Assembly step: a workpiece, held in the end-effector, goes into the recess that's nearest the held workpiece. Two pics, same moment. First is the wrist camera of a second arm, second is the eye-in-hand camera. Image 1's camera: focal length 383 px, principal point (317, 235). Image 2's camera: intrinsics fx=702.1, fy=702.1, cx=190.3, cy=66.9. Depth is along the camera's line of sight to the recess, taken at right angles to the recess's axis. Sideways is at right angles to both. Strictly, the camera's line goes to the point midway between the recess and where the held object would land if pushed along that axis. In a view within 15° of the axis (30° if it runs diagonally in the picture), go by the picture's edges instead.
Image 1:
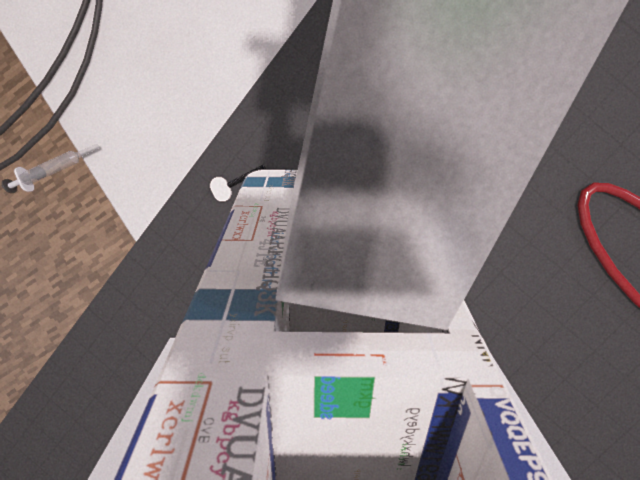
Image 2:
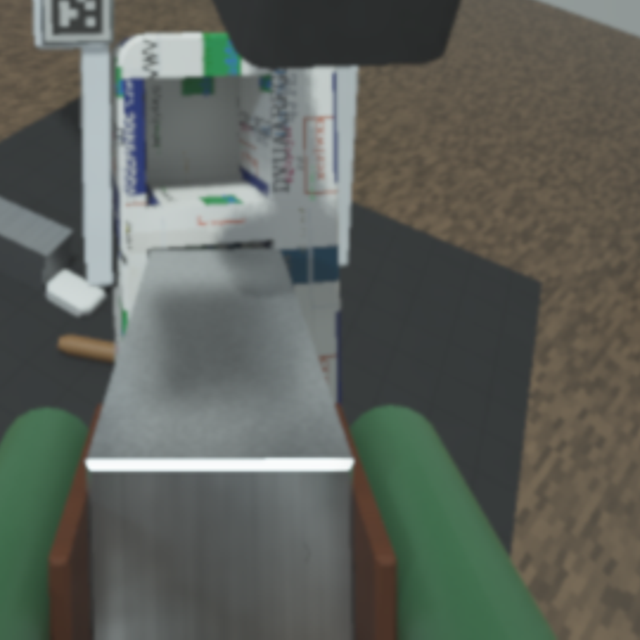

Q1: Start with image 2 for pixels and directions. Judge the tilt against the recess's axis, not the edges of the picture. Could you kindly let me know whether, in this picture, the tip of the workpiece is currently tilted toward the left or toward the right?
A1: The tip is tilted toward the right.
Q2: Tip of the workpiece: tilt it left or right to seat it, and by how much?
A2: Left by 10°
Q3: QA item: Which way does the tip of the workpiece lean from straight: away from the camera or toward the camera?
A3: The tip leans 6° away from the camera.
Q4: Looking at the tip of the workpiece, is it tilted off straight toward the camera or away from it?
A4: Away
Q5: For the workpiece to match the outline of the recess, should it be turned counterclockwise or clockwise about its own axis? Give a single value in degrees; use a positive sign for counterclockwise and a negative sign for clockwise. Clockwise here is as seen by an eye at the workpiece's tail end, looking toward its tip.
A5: 0
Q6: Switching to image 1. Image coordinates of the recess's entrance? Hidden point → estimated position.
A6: (355, 278)
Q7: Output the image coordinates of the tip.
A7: (355, 266)
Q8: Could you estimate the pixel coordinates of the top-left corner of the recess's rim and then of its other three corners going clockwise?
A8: (286, 239), (413, 240), (450, 333), (273, 331)
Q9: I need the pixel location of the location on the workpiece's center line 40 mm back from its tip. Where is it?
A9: (425, 60)
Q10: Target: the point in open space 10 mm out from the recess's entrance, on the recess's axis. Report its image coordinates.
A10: (358, 238)
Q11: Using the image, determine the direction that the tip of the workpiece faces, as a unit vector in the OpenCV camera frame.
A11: [-0.22, 0.83, 0.51]
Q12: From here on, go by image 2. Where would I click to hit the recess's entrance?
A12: (212, 308)
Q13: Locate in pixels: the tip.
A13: (216, 313)
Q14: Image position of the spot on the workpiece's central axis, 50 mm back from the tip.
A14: (218, 425)
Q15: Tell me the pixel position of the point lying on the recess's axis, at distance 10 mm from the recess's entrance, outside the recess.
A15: (221, 324)
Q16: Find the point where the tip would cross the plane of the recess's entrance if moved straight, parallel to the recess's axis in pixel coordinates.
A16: (213, 308)
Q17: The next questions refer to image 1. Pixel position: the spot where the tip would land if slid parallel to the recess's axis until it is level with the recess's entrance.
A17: (354, 278)
